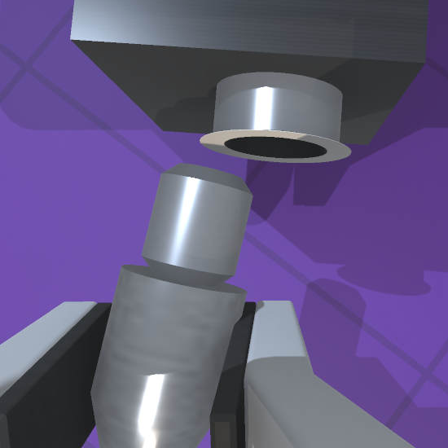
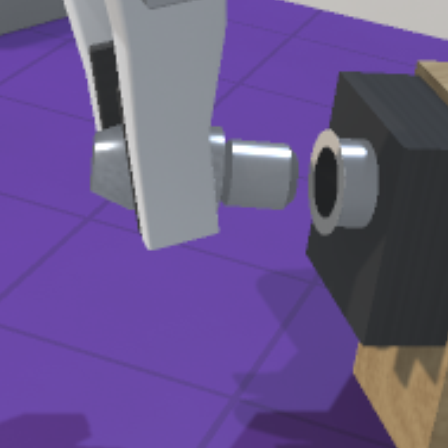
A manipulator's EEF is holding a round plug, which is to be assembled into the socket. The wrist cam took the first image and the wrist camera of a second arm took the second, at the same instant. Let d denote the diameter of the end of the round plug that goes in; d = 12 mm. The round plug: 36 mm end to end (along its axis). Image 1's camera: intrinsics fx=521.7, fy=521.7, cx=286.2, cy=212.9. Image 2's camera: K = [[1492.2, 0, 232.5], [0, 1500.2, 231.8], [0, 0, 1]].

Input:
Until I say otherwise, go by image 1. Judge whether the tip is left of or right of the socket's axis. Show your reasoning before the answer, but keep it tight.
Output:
Tip at [210, 171], socket at [275, 148]
Gap along the axis ≈ 3.0 mm
Pushed straight in, it lands at [212, 148]
Its miss has a component of 62.7 px left
Scale that way ≈ 7.96 px/mm
Offset = 62.7 / 7.96 = 7.9 mm
Final answer: left
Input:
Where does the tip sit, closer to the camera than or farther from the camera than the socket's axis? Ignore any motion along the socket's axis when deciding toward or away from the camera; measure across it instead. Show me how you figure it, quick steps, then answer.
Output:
Image 1: tip at [210, 171], socket at [275, 148]
Image 2: tip at [293, 177], socket at [325, 182]
Let g be the gap along the axis, d the offset away from image 1's camera, and s the offset to the right in image 1
s ≈ -7.9 mm
In image 1 it looks 3.6 mm out along the axis: 0.98 g + 0.2 d + 0.01 s = 3.6
In image 2 it looks -0.7 mm across the axis (down is positive): 0.86 d + 0.51 s = -0.7
Solving: g = 3.0 mm, d = 3.9 mm
Final answer: farther
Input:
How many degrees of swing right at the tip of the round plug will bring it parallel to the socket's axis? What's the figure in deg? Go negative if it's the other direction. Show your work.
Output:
Tip at [210, 171]
30 mm back along its center line: [156, 404]
If it were straight, that would be at [190, 410]
The difference has a component of 36.0 px left
At about 8.14 px/mm, that's 36.0 / 8.14 = 4.4 mm
Its rear end leans asin(4.4 / 30) = 8° that way, so its tip points right
Final answer: -8
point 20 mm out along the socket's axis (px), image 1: [263, 312]
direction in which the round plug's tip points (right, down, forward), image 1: [0.22, -0.97, 0.06]
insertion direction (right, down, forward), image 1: [0.07, -0.99, 0.08]
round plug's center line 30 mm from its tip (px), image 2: [129, 164]
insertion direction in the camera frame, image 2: [0.96, 0.02, 0.28]
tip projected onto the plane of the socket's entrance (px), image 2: [309, 178]
